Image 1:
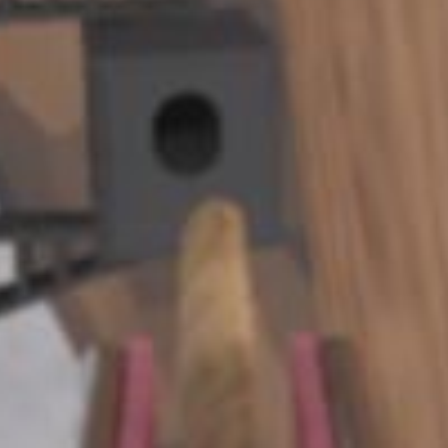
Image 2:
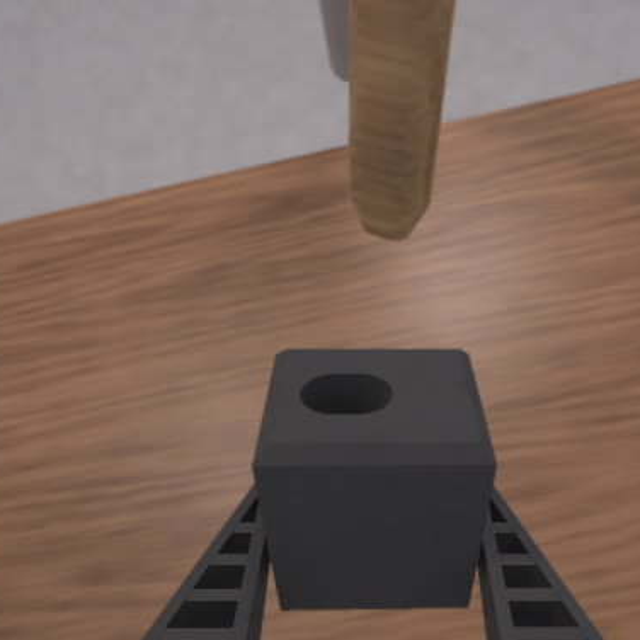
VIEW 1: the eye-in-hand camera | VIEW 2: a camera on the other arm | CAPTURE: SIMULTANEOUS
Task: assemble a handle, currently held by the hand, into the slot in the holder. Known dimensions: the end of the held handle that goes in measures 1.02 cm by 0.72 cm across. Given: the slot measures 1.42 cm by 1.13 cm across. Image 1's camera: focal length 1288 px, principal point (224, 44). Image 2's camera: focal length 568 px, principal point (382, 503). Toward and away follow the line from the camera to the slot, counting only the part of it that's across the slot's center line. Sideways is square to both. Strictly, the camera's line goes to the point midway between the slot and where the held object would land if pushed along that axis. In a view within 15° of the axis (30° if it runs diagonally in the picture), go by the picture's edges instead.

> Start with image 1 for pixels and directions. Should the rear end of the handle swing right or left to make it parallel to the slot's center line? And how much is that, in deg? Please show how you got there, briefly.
Leading end at (211, 221)
50 mm back along its center line: (217, 414)
If it were straight, that would be at (282, 388)
The difference has a component of 70.1 px left
At about 9.64 px/mm, that's 70.1 / 9.64 = 7.3 mm
Its rear end leans asin(7.3 / 50) = 8° that way, so its leading end points right
Final answer: 8° right
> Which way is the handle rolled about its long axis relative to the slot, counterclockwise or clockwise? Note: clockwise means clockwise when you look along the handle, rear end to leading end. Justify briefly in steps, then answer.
Across its leading end, its midline runs from (197, 215) to (225, 228)
Matched to the slot, that would run from (196, 222) to (226, 221)
So it's rolled about 28° clockwise
Final answer: Clockwise
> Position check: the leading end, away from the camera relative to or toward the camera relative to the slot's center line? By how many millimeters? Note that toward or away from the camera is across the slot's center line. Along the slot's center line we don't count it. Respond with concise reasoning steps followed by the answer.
Image 1: leading end at (211, 221), slot at (187, 134)
Image 2: leading end at (386, 229), slot at (346, 393)
Let g be the gap along the axis, d the offset away from image 1's camera, and s the offset to the right in image 1
s ≈ -2.0 mm
In image 1 it looks 12.6 mm out along the axis: 0.31 g + 0.95 d + 0.02 s = 12.6
In image 2 it looks 19.8 mm out along the axis: 0.83 g + 0.17 d + 0.52 s = 19.8
Solving: g = 24.0 mm, d = 5.5 mm
Final answer: 5.5 mm away
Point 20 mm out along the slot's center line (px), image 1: (205, 174)
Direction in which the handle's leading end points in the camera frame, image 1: [-0.02, -0.27, 0.96]
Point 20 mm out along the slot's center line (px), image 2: (341, 261)
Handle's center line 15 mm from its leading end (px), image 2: (396, 86)
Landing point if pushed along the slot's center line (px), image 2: (384, 392)
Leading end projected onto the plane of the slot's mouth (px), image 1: (189, 169)
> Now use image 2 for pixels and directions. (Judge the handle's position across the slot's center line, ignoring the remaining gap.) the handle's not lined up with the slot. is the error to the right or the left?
to the right
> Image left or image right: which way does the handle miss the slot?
Image right
